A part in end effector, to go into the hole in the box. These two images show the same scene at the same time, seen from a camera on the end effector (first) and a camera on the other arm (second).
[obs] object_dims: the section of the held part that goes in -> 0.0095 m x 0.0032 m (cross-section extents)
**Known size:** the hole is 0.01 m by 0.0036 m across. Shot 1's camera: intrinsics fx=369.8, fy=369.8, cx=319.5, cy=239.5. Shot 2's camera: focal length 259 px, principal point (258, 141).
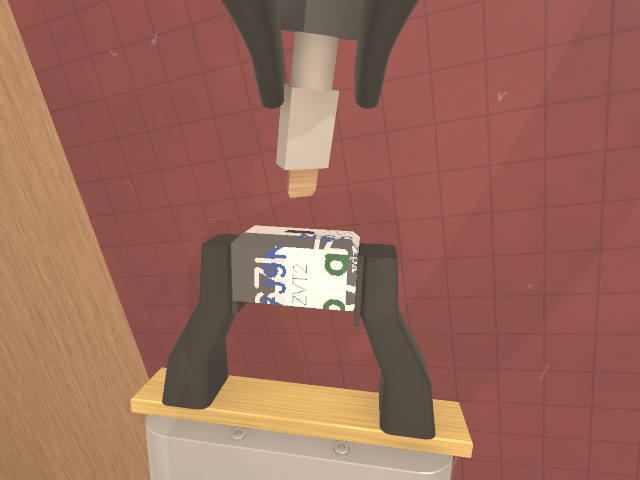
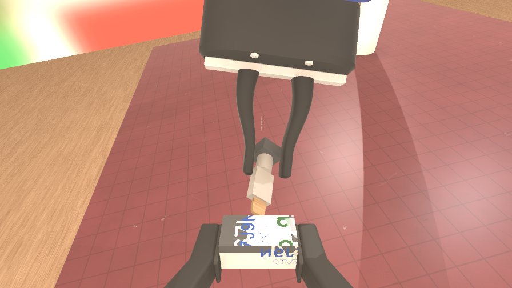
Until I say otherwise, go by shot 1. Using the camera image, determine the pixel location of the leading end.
(299, 195)

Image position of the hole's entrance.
(300, 231)

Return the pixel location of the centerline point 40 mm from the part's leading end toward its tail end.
(315, 52)

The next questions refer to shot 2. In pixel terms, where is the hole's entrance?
(258, 225)

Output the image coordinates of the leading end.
(256, 214)

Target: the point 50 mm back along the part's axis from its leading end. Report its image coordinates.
(265, 152)

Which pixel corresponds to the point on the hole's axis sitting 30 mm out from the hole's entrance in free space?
(258, 188)

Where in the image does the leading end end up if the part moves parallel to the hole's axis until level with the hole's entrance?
(256, 229)

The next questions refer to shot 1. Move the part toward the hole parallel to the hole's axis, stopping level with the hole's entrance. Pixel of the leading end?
(298, 229)

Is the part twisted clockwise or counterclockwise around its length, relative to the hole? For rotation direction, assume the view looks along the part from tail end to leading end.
counterclockwise

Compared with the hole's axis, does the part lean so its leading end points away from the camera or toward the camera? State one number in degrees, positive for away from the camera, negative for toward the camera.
14

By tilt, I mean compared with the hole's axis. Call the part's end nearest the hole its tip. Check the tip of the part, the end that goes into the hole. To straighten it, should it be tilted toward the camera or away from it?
Toward the camera

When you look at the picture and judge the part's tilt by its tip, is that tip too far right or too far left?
The tip is too far left.

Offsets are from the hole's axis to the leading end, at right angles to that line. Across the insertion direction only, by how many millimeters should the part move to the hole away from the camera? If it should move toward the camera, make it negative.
-3.3 mm
